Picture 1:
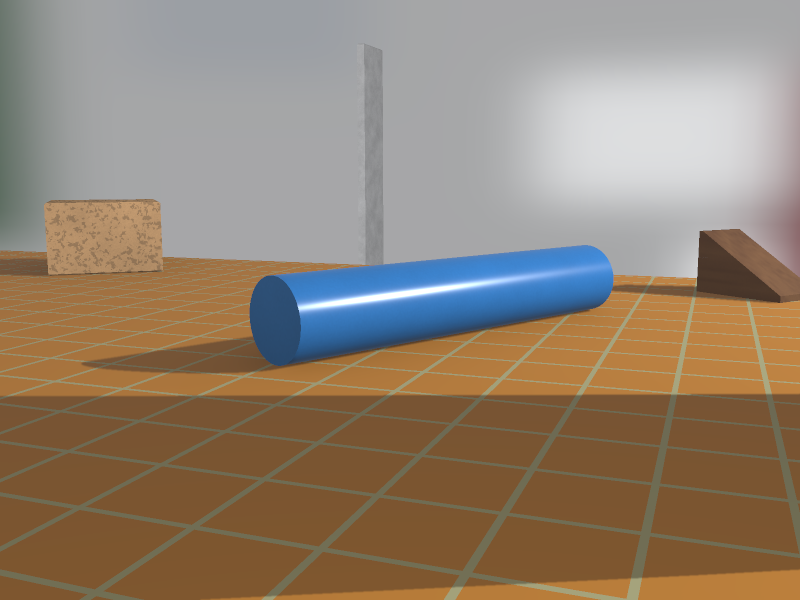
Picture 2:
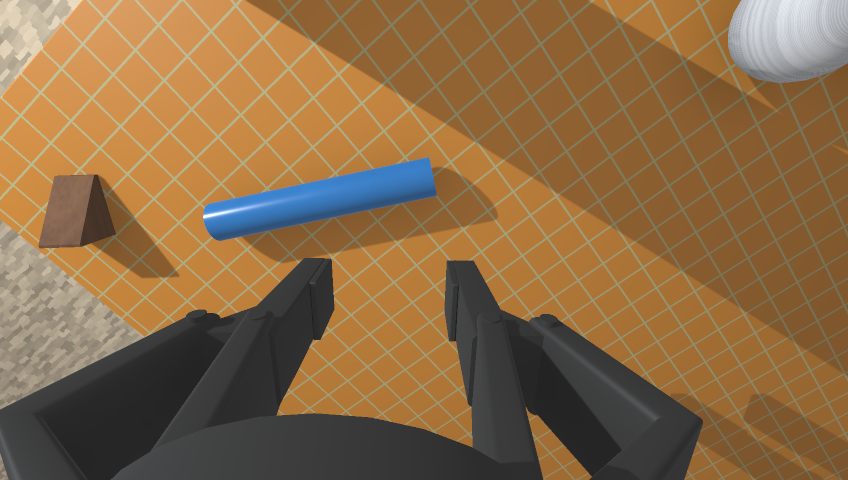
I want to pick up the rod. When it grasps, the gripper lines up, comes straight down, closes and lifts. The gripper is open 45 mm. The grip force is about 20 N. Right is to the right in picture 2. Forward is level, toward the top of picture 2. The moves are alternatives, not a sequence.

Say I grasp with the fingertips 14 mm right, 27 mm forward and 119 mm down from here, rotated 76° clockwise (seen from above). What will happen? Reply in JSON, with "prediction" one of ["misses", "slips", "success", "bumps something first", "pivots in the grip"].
{"prediction": "success"}

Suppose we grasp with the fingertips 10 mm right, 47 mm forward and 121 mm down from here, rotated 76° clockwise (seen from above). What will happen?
A finger hits the rod on the way in.

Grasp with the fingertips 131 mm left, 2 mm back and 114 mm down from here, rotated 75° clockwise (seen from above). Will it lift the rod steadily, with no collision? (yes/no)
yes

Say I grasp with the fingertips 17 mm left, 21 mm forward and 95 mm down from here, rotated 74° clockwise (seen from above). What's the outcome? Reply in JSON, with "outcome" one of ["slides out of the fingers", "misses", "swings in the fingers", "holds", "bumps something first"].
{"outcome": "misses"}

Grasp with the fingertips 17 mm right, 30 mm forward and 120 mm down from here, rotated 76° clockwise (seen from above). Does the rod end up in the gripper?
Yes.

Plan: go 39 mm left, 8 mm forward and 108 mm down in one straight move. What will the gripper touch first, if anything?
The rod

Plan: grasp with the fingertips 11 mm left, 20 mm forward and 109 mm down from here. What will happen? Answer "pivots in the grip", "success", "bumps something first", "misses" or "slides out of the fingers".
bumps something first

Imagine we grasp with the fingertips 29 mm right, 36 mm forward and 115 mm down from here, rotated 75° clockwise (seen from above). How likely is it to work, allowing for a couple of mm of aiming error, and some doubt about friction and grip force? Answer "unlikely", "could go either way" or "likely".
could go either way

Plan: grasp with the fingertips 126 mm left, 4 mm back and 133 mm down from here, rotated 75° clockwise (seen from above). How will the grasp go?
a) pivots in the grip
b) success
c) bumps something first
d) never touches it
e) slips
c

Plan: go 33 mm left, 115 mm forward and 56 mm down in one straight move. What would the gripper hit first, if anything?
Nothing

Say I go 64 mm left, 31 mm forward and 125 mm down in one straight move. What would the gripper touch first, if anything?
The rod
